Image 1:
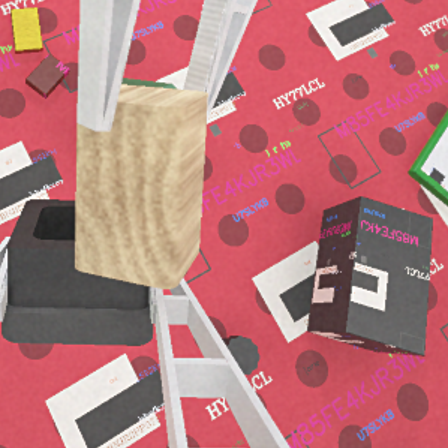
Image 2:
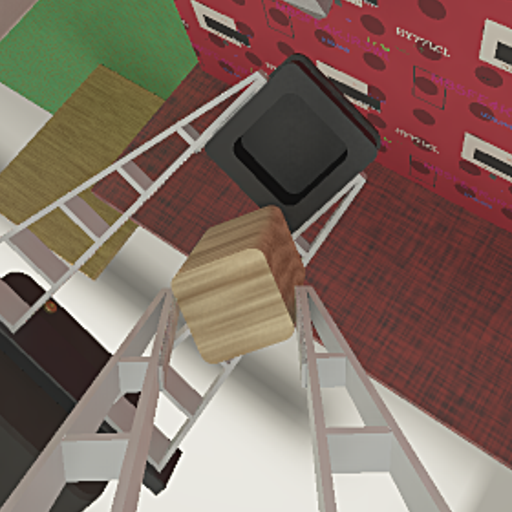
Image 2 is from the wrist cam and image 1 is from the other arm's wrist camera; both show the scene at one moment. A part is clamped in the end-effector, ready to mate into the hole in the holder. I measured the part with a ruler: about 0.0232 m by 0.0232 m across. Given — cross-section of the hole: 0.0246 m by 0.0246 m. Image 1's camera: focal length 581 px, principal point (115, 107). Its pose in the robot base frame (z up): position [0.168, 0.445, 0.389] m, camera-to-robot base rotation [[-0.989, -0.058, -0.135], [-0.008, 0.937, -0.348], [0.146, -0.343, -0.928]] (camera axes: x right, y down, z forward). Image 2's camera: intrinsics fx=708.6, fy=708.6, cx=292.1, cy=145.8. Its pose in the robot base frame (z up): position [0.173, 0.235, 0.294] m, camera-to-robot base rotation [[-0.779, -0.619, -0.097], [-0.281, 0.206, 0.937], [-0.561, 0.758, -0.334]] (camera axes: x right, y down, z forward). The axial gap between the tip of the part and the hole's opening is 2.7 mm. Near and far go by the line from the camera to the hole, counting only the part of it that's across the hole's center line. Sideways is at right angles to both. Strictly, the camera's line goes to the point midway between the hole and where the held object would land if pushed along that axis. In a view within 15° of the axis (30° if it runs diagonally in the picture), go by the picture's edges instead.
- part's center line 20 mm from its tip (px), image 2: (244, 279)
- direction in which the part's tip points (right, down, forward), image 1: [-0.03, 0.98, 0.18]
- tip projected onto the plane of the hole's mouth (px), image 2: (256, 251)
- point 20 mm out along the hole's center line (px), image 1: (83, 151)
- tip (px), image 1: (139, 257)
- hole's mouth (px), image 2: (290, 150)
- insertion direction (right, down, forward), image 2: [0.09, -0.18, 0.98]
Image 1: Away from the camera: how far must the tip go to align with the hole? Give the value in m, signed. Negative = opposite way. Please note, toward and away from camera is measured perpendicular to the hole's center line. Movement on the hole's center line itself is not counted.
0.0273
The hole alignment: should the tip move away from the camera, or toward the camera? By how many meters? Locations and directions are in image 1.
0.0273 m away
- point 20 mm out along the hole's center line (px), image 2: (282, 164)
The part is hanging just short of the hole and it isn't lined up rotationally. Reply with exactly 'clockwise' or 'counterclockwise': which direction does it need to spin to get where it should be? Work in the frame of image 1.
counterclockwise
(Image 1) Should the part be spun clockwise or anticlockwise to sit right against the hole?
anticlockwise
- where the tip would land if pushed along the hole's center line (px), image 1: (138, 269)
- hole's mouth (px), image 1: (82, 222)
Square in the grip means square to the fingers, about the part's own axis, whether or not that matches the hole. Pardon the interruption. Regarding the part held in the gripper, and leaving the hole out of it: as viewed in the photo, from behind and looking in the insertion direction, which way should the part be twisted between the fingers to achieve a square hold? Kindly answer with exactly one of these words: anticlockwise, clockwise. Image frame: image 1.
clockwise
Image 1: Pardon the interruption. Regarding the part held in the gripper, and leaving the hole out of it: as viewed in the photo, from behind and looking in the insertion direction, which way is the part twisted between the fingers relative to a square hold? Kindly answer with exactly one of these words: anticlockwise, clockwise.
anticlockwise
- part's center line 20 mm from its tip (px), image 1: (142, 172)
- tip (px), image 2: (255, 254)
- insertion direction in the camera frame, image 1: [-0.03, 0.98, 0.18]
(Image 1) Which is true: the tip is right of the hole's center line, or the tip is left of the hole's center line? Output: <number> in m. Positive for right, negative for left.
0.0143
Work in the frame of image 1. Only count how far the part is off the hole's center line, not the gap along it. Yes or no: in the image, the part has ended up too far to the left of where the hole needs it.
No
